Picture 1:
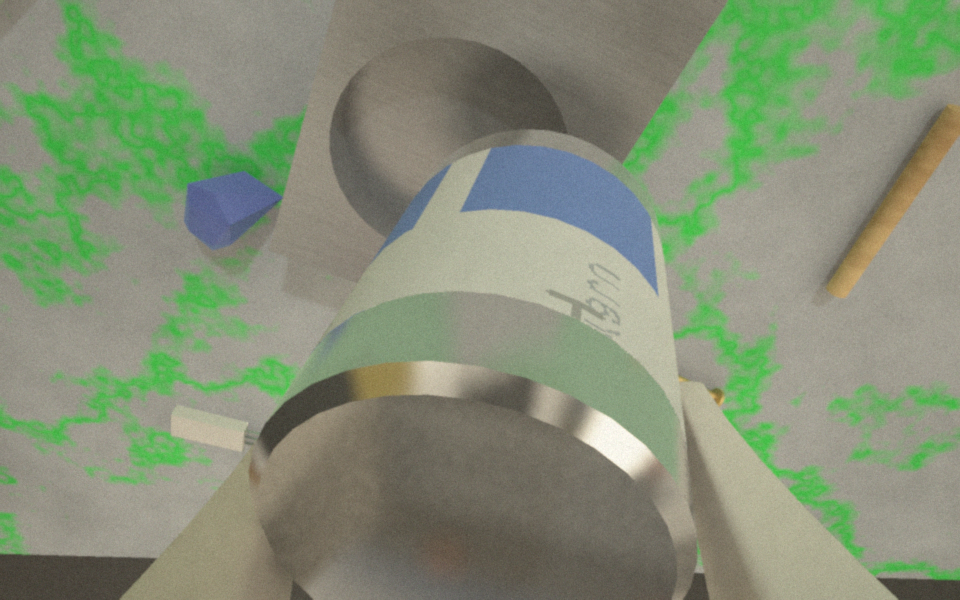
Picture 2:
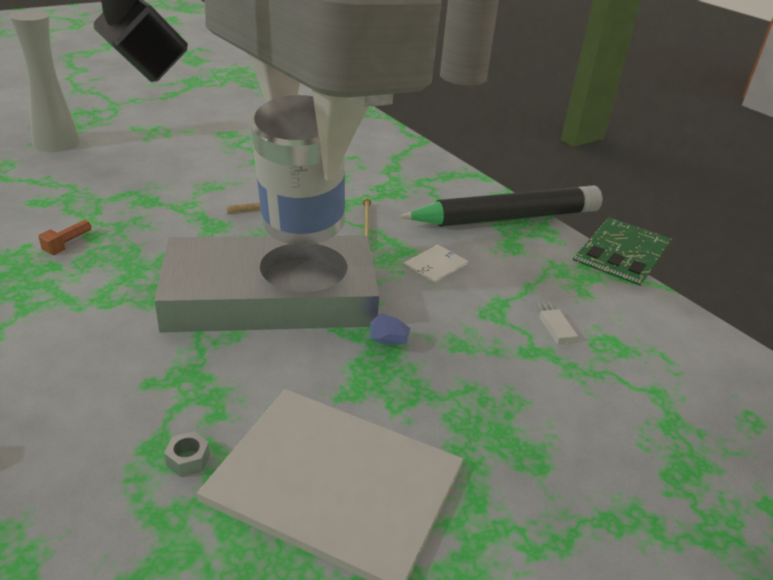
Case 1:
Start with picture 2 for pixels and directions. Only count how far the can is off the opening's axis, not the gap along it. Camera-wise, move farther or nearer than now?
Nearer
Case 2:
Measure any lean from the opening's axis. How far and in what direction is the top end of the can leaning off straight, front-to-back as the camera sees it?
9° toward the camera
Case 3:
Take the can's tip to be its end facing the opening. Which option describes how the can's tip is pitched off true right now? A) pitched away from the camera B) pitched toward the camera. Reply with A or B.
A
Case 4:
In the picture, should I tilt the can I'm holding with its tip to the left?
Yes
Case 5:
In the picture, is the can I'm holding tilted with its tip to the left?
No
